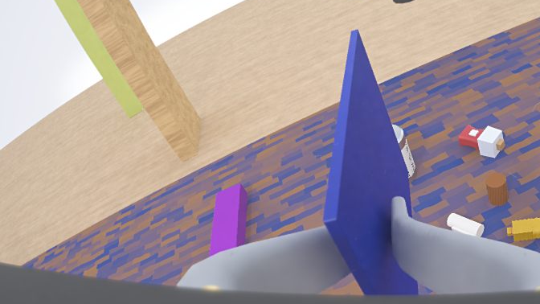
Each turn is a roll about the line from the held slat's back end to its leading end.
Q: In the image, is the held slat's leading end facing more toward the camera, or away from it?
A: Away
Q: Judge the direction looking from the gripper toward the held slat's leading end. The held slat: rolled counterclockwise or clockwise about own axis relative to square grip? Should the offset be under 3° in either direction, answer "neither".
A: Counterclockwise
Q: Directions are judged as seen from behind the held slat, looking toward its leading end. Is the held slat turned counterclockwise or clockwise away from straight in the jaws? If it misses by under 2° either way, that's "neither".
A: Counterclockwise
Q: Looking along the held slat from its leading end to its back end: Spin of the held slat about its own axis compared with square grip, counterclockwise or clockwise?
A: Clockwise
